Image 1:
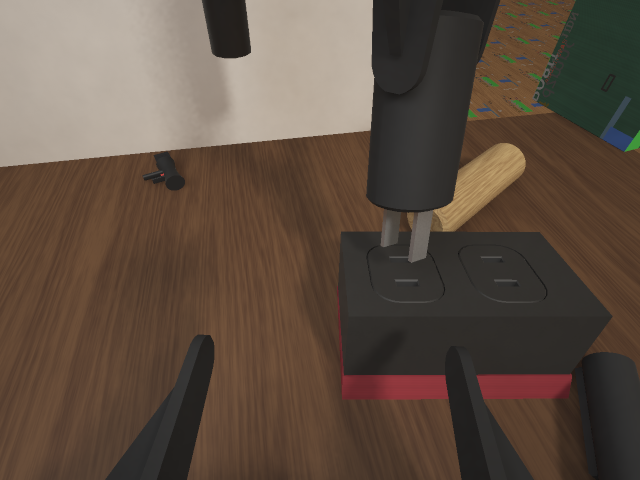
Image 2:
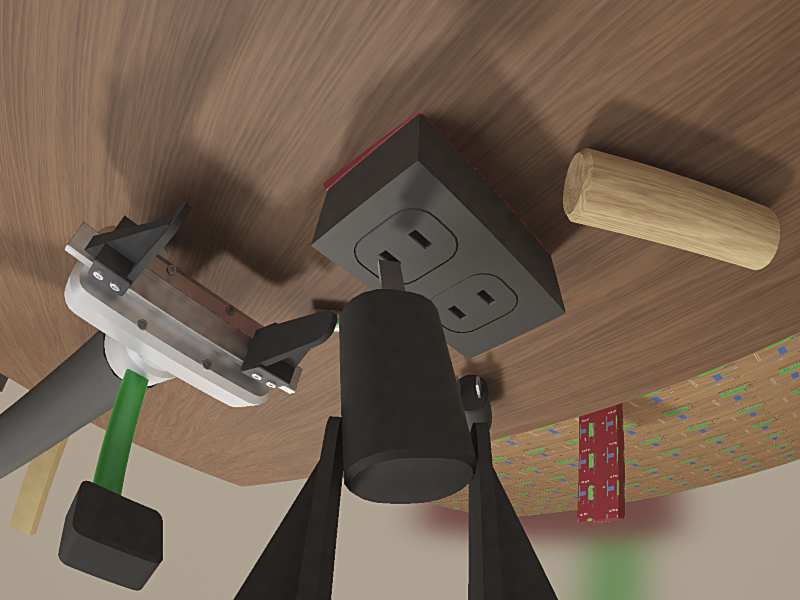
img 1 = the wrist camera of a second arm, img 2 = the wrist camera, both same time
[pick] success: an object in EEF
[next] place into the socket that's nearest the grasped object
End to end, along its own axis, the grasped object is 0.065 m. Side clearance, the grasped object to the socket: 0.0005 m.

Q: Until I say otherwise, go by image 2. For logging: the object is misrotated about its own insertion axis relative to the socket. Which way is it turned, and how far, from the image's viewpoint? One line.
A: counterclockwise 32 degrees

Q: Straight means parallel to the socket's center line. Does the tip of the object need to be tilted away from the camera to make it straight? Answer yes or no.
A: no

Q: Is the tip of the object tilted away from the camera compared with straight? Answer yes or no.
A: yes

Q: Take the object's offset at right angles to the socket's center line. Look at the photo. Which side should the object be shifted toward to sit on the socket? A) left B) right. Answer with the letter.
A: B

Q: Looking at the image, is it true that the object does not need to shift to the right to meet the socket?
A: No

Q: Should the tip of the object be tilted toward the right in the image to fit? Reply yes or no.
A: yes

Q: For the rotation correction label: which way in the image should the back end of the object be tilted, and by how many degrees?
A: Left, 9°

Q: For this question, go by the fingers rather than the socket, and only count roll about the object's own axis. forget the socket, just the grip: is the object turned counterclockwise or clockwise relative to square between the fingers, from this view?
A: clockwise

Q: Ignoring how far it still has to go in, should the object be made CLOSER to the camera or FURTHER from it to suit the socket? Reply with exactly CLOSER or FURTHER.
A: CLOSER

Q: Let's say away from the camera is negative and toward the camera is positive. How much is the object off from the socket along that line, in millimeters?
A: -2 mm
